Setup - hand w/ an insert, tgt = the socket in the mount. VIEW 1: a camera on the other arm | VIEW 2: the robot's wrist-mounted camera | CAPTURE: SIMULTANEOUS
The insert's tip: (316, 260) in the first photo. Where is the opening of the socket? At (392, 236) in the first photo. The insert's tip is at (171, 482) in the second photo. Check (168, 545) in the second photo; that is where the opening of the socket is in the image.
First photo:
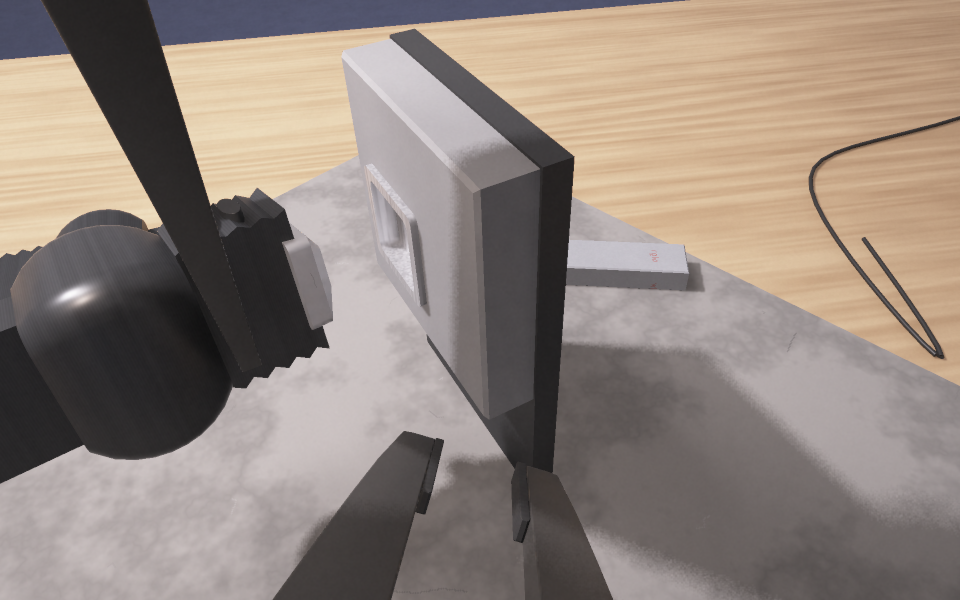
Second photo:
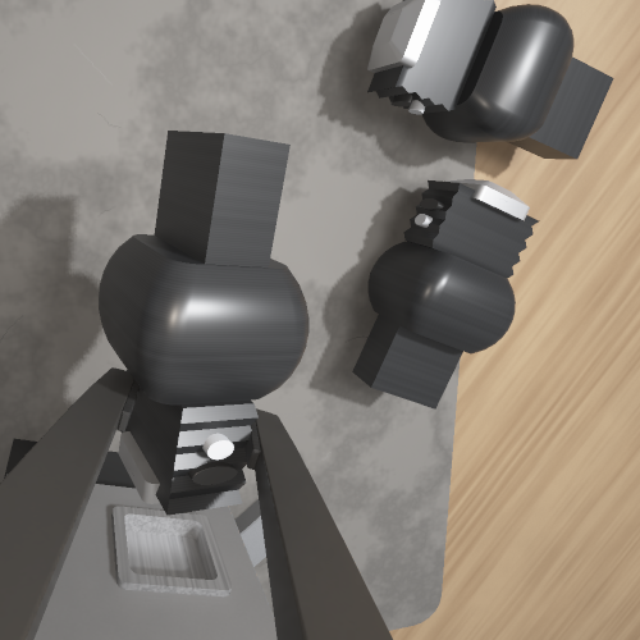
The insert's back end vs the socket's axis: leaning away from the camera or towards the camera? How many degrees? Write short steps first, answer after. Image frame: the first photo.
Tip at (316, 260)
50 mm back along its center line: (123, 340)
If it were straight, that would be at (119, 328)
The difference has a component of 3.0 px towards the camera
At about 0.58 px/mm, that's 3.0 / 0.58 = 5.2 mm
Its back end leans asin(5.2 / 50) = 6° that way, so its tip points away from the camera
So: Towards, 6 deg

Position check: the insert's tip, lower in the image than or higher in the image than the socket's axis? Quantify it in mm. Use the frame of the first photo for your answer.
Higher, 0.7 mm

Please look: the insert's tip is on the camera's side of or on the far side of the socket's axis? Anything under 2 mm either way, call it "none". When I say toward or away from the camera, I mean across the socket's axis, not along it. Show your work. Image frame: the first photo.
The first photo: tip at (316, 260), socket at (392, 236)
The second photo: tip at (171, 482), socket at (168, 545)
Let g be the gap along the axis, d the offset away from the first photo's camera, and s the offset downward in the first photo
s ≈ -0.7 mm
In the first photo it looks 20.9 mm out along the axis: 0.97 g + 0.25 d = 20.9
In the second photo it looks -3.9 mm across the axis (right is positive): 0.53 d - 0.85 s = -3.9
Solving: g = 23.7 mm, d = -8.5 mm
So: Camera's side

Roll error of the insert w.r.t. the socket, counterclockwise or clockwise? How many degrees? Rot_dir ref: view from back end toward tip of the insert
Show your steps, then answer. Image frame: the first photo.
Across its tip, its midline runs from (310, 239) to (322, 280)
Matched to the socket, that would run from (312, 241) to (320, 277)
So it's rolled about 13° counterclockwise
So: Counterclockwise, 13 deg

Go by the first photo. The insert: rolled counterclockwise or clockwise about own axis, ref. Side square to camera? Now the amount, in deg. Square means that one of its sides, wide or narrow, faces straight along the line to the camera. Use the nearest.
Clockwise, 27 deg

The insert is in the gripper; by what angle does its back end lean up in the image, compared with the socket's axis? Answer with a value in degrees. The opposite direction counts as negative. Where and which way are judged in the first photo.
-3

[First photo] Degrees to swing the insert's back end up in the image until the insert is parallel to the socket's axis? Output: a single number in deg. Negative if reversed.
3

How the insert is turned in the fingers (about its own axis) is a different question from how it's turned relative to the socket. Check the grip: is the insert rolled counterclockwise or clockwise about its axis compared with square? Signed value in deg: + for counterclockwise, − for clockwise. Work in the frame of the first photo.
27

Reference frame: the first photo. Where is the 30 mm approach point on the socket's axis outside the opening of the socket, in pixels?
(291, 271)

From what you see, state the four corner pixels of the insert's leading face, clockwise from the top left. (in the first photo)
(301, 232), (319, 246), (332, 288), (314, 272)

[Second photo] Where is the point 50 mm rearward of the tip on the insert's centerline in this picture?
(197, 310)

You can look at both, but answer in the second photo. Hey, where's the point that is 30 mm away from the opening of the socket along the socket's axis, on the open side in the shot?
(194, 453)

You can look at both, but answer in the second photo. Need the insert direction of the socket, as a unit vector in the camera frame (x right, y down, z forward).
[-0.25, 0.95, 0.16]

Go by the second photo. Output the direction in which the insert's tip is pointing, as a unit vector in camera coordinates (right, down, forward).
[-0.14, 0.97, 0.21]

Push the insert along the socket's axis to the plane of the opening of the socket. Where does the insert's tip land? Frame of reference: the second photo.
(150, 557)

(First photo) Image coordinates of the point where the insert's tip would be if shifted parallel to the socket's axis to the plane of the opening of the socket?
(398, 231)

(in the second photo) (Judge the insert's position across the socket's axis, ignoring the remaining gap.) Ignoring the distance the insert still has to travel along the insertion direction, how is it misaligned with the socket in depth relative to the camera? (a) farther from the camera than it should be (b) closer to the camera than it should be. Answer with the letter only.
b

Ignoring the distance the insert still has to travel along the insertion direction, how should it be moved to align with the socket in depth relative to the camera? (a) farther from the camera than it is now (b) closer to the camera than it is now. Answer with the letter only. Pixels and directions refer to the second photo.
a

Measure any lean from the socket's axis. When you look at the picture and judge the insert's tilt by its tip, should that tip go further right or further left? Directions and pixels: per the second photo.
The tip should go further left.

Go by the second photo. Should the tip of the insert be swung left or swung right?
It should be swung left.
